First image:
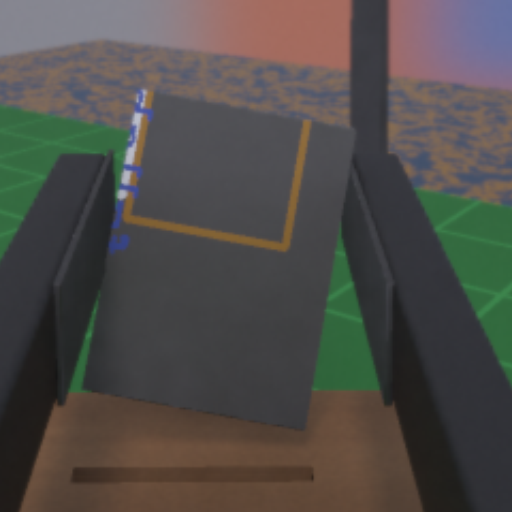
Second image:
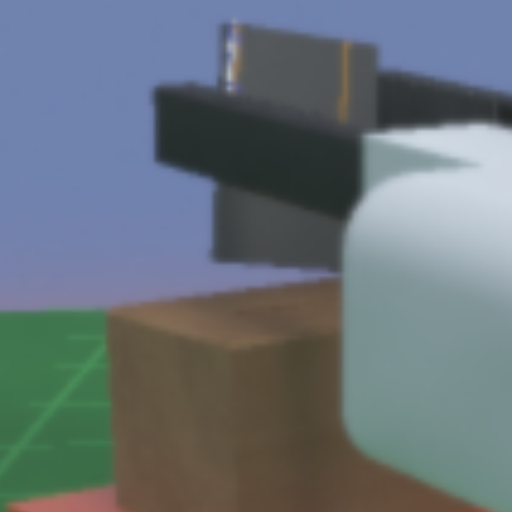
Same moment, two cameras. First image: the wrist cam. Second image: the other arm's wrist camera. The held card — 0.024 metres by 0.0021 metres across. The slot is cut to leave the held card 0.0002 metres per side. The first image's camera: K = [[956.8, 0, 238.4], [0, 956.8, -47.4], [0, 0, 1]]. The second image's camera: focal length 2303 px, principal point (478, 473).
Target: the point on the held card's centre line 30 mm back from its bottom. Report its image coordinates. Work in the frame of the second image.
(301, 48)
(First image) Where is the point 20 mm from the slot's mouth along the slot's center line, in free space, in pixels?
(191, 281)
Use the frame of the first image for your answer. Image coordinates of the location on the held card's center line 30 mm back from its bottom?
(243, 126)
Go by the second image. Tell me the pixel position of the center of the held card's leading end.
(291, 268)
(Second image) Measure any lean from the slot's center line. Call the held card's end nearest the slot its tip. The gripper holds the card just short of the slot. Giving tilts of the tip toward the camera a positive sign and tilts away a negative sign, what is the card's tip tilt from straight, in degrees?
+13°
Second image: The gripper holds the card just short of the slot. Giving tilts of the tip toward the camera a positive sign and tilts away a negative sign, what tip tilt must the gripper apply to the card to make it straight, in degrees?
-13°
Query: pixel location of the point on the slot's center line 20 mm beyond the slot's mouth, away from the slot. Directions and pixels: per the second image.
(307, 156)
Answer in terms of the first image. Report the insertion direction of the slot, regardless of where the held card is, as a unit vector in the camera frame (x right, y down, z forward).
[0.00, 1.00, 0.06]
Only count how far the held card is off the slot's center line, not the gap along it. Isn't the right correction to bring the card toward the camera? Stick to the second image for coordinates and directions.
Yes
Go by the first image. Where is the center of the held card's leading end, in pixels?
(193, 407)
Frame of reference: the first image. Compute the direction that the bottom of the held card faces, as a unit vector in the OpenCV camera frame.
[-0.18, 0.98, -0.08]
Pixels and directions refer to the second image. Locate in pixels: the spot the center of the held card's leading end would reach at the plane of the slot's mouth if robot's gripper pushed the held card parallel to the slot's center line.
(292, 298)
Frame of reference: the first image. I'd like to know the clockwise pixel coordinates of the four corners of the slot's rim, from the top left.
(73, 467), (311, 466), (314, 481), (69, 482)
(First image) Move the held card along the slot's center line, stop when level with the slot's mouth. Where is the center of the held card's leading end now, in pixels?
(193, 445)
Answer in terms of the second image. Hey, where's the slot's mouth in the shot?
(313, 303)
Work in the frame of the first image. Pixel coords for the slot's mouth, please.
(192, 474)
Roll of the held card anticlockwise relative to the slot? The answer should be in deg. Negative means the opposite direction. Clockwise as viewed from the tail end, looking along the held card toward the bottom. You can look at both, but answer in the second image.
-1
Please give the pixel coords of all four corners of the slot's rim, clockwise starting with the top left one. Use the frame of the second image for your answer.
(229, 313), (382, 291), (393, 294), (239, 315)
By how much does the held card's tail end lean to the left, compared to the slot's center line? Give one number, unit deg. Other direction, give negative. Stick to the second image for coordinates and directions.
-4
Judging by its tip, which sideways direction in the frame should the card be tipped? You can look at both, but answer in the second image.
Right
